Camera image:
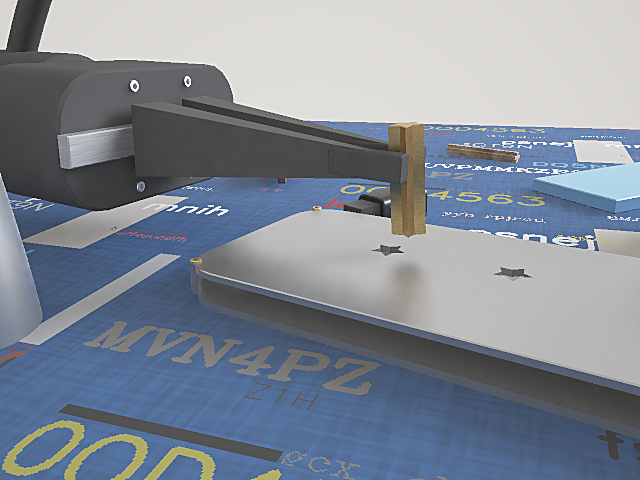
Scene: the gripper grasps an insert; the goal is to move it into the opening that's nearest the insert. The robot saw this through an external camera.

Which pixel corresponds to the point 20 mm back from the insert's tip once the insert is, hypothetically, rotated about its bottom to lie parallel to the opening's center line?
(410, 181)
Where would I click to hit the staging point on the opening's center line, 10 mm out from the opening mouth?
(389, 225)
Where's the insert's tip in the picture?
(408, 232)
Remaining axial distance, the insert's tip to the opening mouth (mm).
7.0 mm
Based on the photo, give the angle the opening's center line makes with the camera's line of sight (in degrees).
70
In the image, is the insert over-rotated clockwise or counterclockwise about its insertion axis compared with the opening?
counterclockwise
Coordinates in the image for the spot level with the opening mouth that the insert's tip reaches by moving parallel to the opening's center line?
(408, 250)
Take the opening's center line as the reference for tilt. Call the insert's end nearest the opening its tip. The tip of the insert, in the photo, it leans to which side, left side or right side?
right
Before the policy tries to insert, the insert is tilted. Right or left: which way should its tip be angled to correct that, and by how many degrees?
Left, 3 degrees
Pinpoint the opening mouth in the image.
(388, 250)
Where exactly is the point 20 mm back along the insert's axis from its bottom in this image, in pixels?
(407, 181)
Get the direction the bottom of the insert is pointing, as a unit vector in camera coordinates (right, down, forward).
[0.07, 0.95, 0.32]
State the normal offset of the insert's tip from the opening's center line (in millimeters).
7.6
